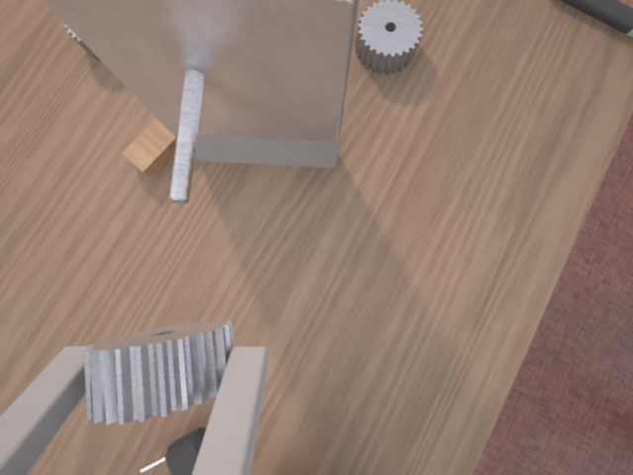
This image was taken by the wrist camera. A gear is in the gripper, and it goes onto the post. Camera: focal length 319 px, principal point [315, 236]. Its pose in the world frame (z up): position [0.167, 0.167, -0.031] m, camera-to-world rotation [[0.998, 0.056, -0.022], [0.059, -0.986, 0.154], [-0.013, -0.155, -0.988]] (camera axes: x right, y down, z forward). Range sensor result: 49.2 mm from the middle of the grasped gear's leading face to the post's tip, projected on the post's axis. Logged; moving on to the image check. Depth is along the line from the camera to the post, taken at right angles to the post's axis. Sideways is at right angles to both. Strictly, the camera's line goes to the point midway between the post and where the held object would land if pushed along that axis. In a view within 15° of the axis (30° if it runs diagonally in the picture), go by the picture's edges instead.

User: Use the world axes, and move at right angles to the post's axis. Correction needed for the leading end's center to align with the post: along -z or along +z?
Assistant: -z
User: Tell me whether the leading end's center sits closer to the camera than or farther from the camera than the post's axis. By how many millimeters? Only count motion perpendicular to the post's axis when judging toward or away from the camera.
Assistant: Closer, 2.6 mm
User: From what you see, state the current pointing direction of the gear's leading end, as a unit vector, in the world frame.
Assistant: [-0.18, 0.98, 0.04]
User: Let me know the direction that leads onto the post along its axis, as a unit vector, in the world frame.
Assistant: [0.00, 1.00, 0.00]
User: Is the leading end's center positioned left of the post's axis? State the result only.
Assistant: No
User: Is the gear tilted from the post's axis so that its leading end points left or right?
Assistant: Left
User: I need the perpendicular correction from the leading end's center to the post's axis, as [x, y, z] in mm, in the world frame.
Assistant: [-1.7, 0.0, -2.0]
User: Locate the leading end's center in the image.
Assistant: [164, 333]
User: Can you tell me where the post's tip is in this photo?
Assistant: [178, 201]
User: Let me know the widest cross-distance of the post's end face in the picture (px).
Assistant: 16 px
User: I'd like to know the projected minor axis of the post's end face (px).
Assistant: 3 px
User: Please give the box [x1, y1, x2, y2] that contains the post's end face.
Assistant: [170, 199, 186, 203]
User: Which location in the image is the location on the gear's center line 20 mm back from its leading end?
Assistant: [168, 390]
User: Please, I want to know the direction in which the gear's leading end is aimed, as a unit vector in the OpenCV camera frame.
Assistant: [-0.13, -0.99, 0.11]
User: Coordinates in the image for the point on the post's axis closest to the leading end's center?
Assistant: [162, 332]
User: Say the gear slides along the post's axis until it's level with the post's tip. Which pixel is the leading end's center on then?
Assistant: [180, 200]
